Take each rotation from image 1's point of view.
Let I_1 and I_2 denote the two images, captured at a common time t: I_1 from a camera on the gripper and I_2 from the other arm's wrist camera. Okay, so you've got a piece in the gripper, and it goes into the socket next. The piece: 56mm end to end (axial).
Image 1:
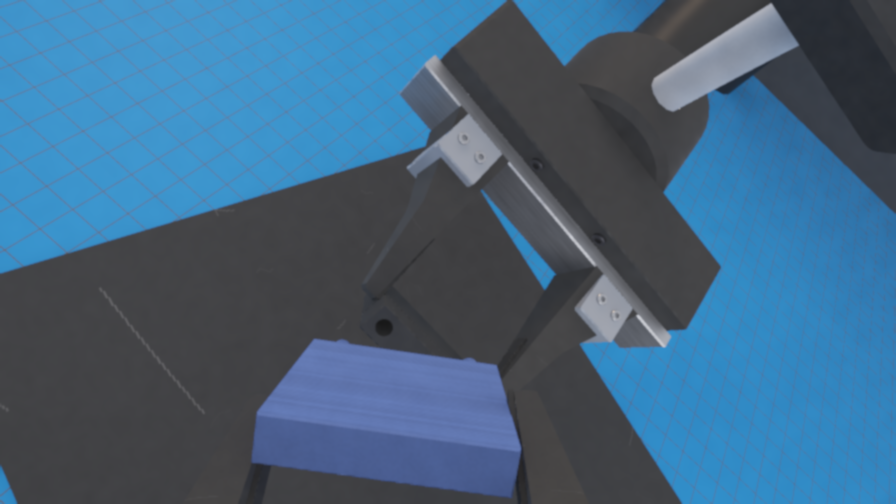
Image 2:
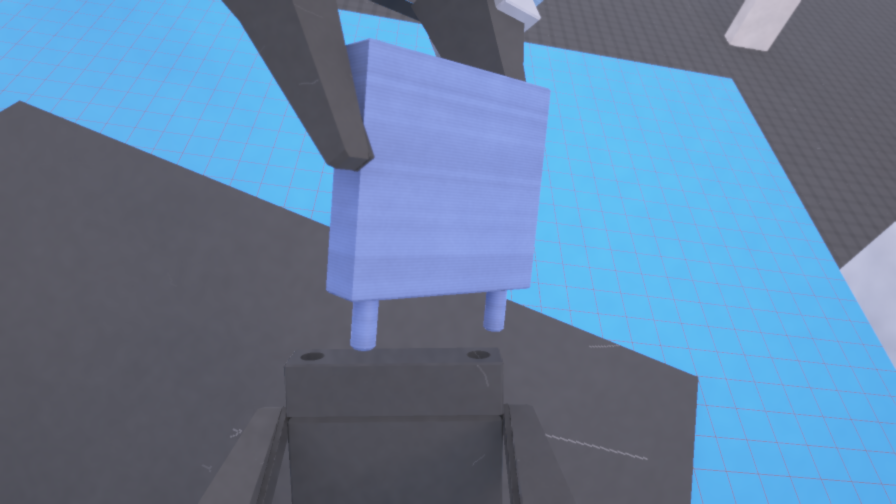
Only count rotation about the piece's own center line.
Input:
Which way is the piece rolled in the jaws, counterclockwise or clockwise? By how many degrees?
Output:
clockwise, 9 deg
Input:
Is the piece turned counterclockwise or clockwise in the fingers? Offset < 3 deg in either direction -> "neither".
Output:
clockwise
